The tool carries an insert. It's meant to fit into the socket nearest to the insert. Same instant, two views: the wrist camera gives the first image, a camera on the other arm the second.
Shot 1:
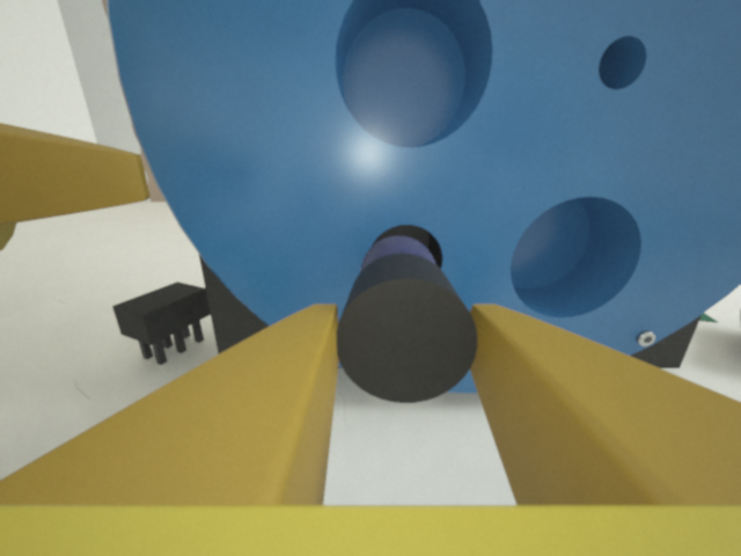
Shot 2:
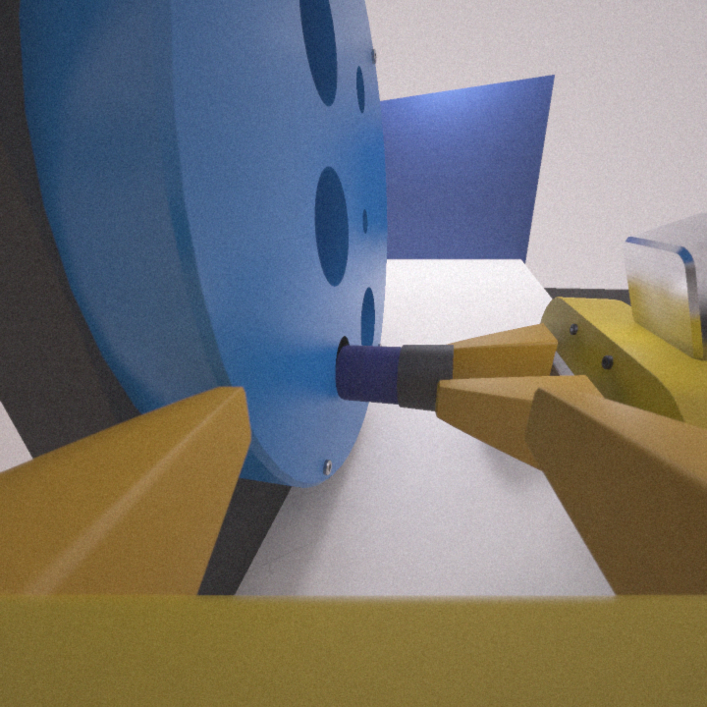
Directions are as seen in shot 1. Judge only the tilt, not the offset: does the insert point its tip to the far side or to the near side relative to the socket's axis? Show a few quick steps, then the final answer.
If it were straight, the insert would be seen about 21° from end-on
It's seen about 19° from end-on
Its rear end leans 21 - 19 = 2° to the near side, so its tip points to the far side
=> Far side
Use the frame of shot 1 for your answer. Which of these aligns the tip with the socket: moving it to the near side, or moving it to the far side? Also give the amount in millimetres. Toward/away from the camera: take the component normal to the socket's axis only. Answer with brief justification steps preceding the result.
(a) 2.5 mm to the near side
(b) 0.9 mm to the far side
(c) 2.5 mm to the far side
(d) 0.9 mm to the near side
Shot 1: tip at (397, 271), socket at (405, 261)
Shot 2: tip at (344, 372), socket at (343, 363)
Let g be the gap along the axis, d the offset away from shot 1's camera, and s the offset to the right in shot 1
s ≈ -3.6 mm
In shot 1 it looks 2.5 mm out along the axis: 0.34 g + 0.94 d + 0.04 s = 2.5
In shot 2 it looks 0.7 mm out along the axis: 0.96 g + 0.18 d + 0.19 s = 0.7
Solving: g = 1.0 mm, d = 2.5 mm
=> a
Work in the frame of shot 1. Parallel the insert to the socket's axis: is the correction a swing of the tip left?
Yes
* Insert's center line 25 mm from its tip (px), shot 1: (400, 297)
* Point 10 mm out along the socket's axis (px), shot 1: (408, 270)
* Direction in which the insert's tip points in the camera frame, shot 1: [0.05, -0.32, 0.95]
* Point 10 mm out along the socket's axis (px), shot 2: (362, 364)
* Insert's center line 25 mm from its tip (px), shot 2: (393, 375)
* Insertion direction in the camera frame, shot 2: [-0.97, -0.05, 0.24]
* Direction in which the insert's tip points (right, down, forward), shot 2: [-0.95, -0.04, 0.30]
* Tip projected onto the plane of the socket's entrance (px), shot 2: (342, 372)
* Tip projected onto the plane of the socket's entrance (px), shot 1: (397, 270)
